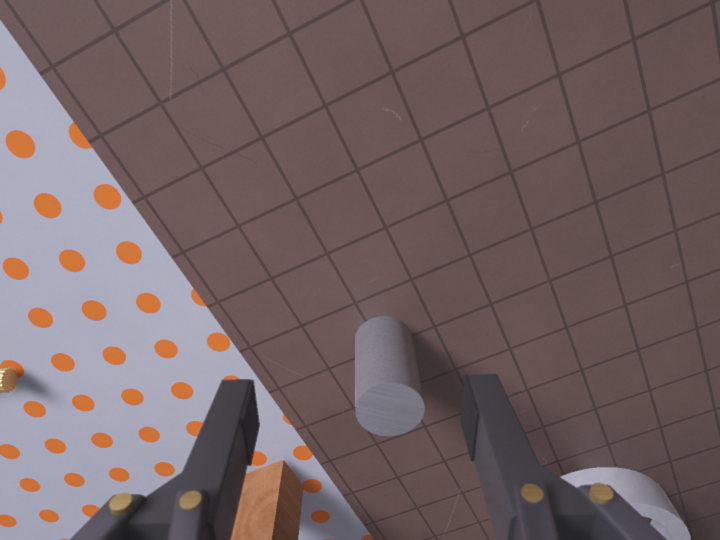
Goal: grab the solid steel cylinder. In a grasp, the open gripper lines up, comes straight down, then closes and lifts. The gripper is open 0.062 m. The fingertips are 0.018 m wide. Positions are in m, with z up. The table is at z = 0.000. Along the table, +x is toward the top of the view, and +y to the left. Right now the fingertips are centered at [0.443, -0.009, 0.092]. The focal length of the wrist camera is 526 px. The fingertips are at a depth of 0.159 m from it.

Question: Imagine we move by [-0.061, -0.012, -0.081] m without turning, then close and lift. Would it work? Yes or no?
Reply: No

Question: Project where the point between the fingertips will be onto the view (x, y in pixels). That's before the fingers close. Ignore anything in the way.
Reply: [382, 384]

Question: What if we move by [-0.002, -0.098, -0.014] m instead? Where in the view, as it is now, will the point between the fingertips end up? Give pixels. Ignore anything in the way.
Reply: [656, 373]

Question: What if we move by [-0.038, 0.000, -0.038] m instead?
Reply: [358, 409]
